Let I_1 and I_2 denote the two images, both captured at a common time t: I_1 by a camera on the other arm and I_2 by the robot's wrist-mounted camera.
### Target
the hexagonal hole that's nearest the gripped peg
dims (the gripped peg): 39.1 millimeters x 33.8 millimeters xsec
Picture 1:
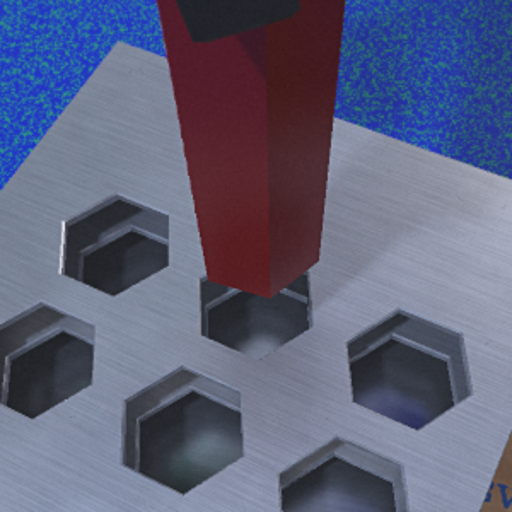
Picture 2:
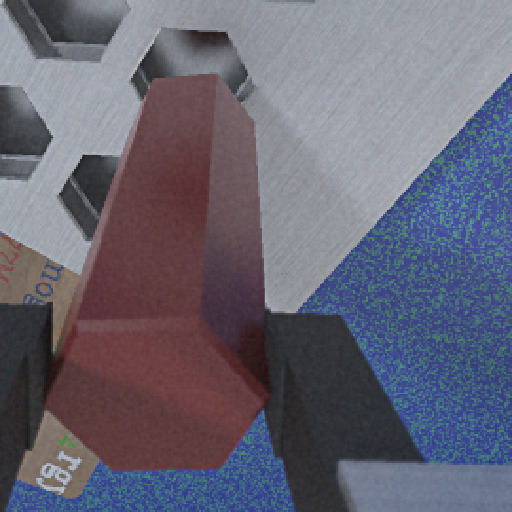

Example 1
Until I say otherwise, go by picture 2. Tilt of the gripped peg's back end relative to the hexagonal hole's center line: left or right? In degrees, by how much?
Right, 0.7°
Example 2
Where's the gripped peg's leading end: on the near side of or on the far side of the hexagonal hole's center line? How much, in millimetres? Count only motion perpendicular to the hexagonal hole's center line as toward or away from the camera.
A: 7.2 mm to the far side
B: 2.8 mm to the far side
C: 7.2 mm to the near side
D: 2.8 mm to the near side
B
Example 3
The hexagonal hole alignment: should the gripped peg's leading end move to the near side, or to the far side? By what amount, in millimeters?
Near side, 2.8 mm
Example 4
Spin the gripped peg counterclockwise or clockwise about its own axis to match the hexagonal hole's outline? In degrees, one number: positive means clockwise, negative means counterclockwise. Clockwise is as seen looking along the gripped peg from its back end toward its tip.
+8.3
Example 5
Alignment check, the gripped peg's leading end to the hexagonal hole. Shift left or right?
Left
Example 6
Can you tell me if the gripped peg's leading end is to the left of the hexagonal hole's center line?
No
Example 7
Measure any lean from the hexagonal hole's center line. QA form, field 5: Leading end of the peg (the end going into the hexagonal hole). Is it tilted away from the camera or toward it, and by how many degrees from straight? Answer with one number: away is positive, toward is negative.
-2.1°
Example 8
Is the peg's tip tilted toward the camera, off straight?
Yes.
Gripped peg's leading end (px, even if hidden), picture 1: (257, 246)
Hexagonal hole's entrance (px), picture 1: (254, 301)
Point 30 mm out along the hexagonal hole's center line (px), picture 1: (247, 251)
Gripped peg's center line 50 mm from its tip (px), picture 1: (251, 118)
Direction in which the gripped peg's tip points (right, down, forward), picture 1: [0.00, 0.37, 0.93]
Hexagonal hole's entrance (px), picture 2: (191, 84)
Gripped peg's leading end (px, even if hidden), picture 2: (191, 125)
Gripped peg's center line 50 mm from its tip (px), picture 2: (178, 212)
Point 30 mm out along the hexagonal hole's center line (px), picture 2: (184, 116)
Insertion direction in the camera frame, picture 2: [0.10, -0.40, 0.91]
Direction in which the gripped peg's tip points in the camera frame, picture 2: [0.09, -0.43, 0.90]
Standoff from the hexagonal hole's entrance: 29.1 mm
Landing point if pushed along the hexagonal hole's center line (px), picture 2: (196, 93)
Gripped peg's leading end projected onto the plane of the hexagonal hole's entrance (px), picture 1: (263, 296)
